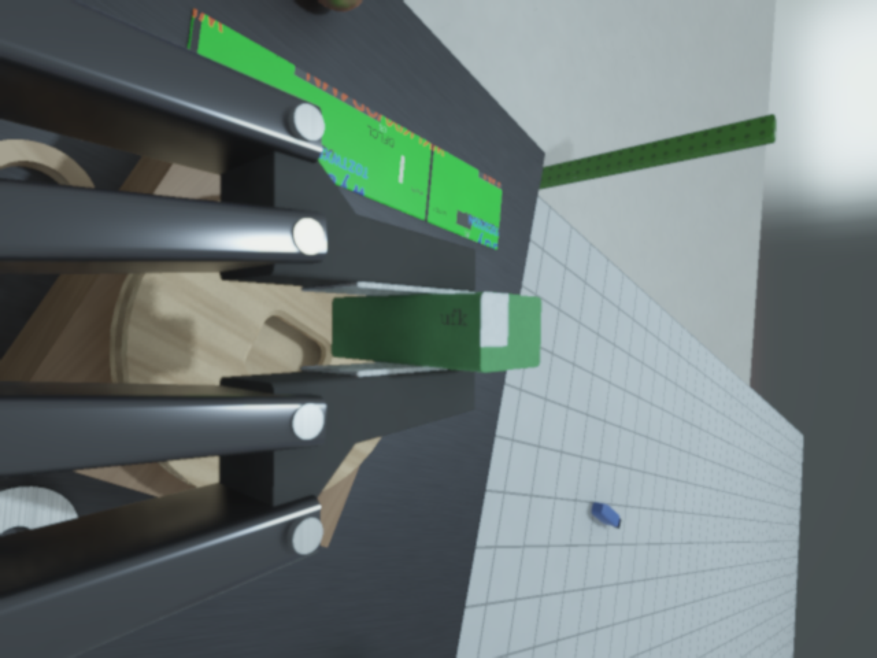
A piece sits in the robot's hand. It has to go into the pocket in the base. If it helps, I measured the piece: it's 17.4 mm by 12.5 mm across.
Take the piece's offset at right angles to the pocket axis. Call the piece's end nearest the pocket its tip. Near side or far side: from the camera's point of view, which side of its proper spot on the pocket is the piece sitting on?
Near side
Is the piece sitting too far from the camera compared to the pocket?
No
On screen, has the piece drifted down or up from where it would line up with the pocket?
Up
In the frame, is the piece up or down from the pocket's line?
It's up from the line in the frame.
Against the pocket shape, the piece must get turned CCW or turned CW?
CW
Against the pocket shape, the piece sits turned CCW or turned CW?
CCW
